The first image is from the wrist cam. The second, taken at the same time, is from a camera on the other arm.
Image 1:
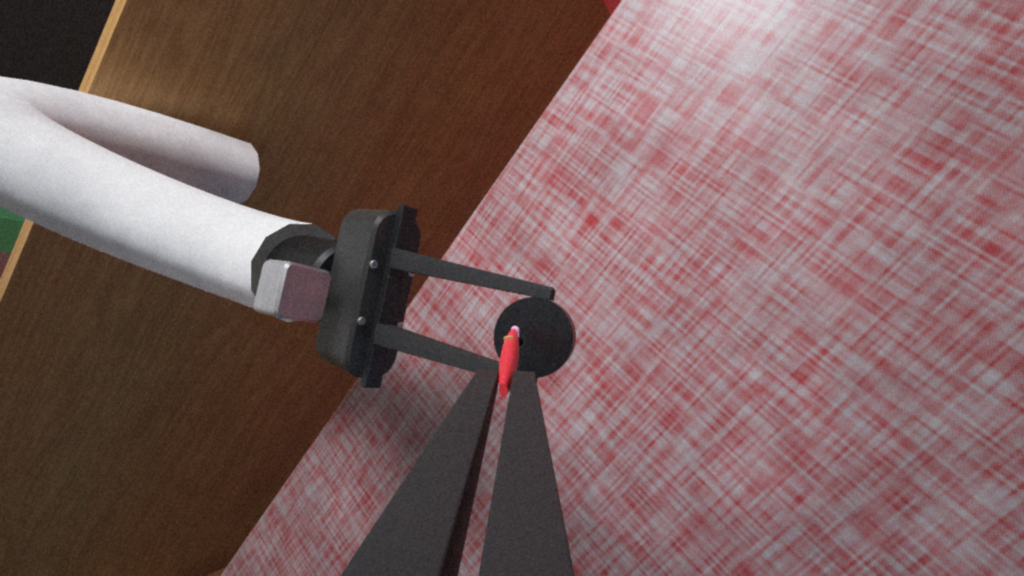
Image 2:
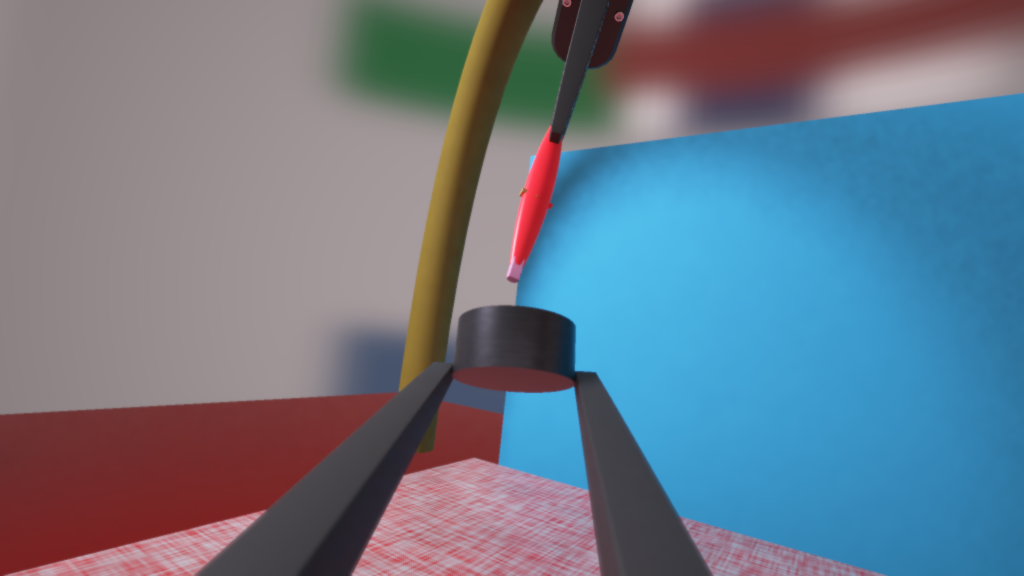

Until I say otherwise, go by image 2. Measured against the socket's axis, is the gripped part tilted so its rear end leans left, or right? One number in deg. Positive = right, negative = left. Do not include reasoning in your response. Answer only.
10
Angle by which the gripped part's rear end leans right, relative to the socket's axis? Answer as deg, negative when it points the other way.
10
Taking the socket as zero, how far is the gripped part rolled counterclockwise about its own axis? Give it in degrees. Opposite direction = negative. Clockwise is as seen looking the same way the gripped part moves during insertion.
20
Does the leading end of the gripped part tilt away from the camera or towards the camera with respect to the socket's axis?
Towards
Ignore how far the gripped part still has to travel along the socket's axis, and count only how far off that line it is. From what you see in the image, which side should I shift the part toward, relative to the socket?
The right
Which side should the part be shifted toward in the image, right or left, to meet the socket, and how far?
Right, 5 mm
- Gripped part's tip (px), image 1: (515, 330)
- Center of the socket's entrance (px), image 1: (518, 342)
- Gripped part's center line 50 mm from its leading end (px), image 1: (507, 368)
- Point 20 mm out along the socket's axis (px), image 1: (508, 344)
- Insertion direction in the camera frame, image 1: [0.20, 0.06, 0.98]
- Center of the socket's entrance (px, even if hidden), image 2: (528, 320)
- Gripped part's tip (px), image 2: (512, 279)
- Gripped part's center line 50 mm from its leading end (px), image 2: (547, 159)
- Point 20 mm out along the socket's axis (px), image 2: (532, 254)
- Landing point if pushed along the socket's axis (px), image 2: (509, 318)
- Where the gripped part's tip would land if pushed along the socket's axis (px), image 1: (520, 330)
